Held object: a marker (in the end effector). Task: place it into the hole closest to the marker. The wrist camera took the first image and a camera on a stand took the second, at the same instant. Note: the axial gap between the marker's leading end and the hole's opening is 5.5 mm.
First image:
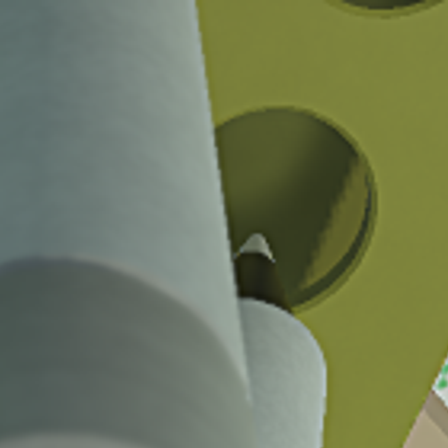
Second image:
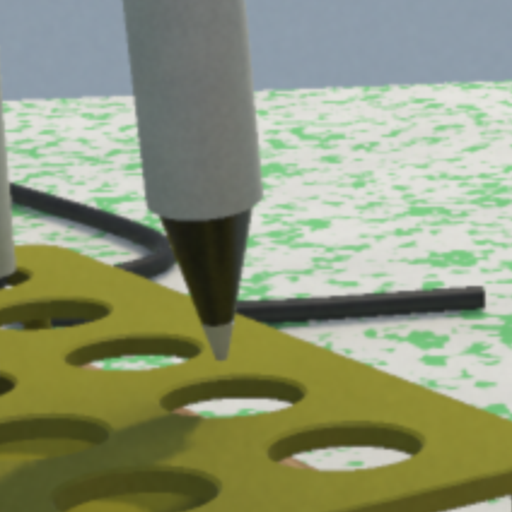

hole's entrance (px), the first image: (267, 217)
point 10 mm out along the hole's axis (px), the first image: (275, 263)
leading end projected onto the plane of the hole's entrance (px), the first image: (252, 216)
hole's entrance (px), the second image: (231, 394)
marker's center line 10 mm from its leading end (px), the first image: (248, 297)

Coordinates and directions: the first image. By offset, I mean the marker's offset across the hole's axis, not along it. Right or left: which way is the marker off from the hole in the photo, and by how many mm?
Left, 1.3 mm
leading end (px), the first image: (256, 241)
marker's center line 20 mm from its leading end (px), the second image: (207, 224)
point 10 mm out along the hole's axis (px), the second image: (227, 325)
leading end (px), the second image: (221, 358)
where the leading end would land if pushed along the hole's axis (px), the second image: (223, 397)
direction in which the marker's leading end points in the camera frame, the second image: [0.05, 0.91, 0.42]

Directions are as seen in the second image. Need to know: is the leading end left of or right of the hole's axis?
left

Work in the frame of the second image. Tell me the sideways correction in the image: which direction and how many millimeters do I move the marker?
Right, 1.1 mm
